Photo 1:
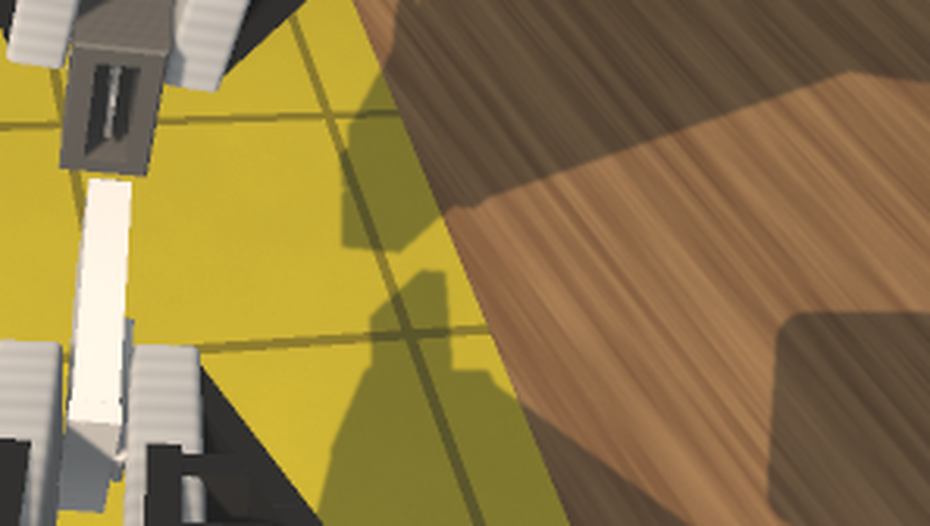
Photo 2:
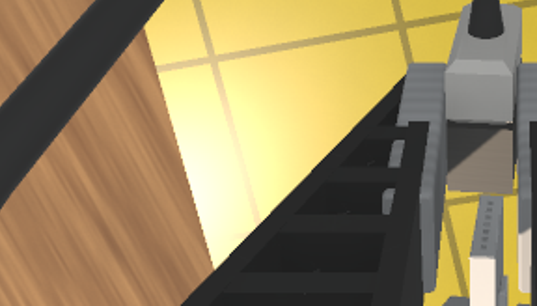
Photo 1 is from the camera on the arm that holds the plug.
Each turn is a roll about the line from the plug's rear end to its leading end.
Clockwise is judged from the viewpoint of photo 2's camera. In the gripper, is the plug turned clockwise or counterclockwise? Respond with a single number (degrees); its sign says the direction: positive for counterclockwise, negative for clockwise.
5
